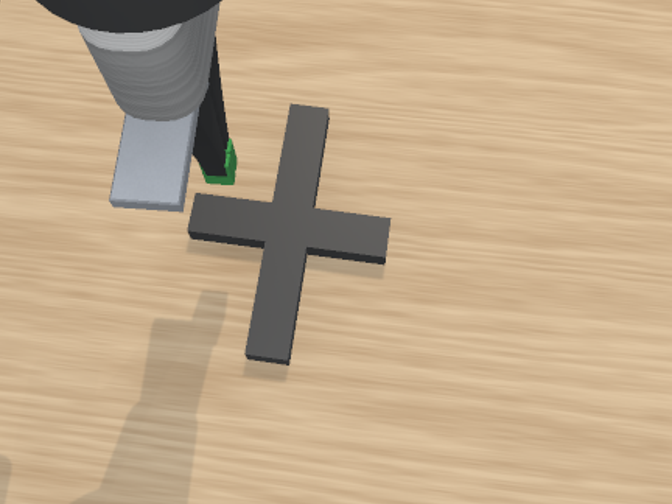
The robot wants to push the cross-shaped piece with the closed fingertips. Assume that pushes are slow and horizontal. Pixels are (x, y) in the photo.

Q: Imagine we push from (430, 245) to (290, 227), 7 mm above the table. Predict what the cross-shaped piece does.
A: It slides along with almost no turn.

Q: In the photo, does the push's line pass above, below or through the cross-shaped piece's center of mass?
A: Through it

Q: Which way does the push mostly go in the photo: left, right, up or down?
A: left
